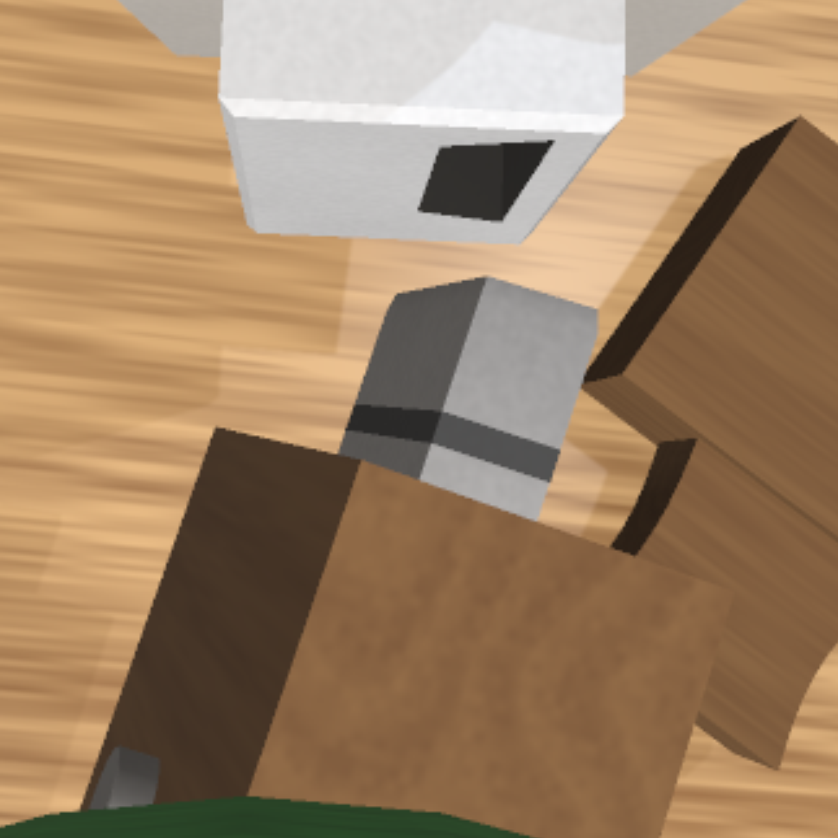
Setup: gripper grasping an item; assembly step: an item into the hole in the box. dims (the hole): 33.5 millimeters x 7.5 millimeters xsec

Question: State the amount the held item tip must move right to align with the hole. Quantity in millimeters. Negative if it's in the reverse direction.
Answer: -1

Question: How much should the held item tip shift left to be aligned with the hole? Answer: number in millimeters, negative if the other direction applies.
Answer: +1

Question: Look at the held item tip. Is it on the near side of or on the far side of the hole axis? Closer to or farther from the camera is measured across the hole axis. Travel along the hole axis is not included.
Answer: near side

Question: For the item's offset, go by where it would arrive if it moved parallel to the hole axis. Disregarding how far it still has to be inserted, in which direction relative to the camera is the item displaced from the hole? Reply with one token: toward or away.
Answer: toward

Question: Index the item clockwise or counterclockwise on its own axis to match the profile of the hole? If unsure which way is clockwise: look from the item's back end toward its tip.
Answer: counterclockwise

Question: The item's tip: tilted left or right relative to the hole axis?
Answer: right

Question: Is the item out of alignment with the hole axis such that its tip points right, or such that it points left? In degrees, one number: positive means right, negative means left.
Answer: +17

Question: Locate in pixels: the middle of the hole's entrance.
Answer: (476, 184)

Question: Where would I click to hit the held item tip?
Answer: (480, 301)

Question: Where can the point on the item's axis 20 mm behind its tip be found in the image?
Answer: (387, 578)

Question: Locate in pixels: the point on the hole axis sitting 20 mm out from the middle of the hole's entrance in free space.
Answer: (468, 446)

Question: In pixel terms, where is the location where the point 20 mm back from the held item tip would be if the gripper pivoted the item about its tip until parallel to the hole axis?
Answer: (471, 594)

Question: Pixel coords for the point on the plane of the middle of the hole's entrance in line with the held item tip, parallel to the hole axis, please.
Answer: (484, 155)
